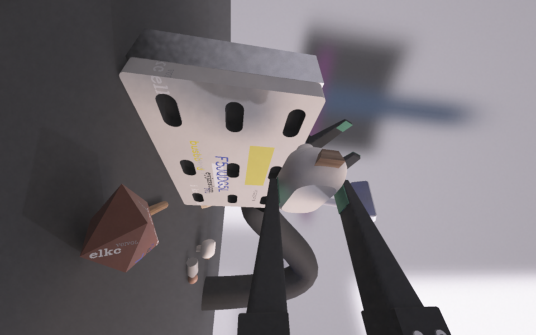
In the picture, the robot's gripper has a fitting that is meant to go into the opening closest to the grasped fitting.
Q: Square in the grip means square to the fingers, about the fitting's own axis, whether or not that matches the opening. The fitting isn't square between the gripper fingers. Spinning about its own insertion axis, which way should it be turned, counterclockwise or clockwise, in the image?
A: counterclockwise
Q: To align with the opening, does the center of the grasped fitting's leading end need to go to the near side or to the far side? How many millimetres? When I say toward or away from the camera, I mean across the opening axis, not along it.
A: near side, 2 mm
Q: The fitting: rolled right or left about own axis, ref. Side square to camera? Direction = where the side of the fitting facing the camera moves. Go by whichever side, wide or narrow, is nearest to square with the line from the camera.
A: right
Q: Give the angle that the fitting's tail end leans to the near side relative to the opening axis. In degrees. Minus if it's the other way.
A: 0
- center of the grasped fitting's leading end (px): [300, 155]
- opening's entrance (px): [293, 124]
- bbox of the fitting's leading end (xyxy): [289, 143, 312, 165]
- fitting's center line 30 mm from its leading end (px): [306, 198]
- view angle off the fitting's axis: 55°
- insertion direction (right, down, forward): [-0.02, -0.84, 0.54]
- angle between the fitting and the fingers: 5°
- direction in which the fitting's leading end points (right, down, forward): [-0.02, -0.84, 0.54]
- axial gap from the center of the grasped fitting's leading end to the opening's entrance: 26 mm
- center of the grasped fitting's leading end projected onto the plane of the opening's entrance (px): [296, 126]
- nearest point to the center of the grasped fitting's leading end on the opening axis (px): [297, 154]
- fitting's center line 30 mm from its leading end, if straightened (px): [306, 198]
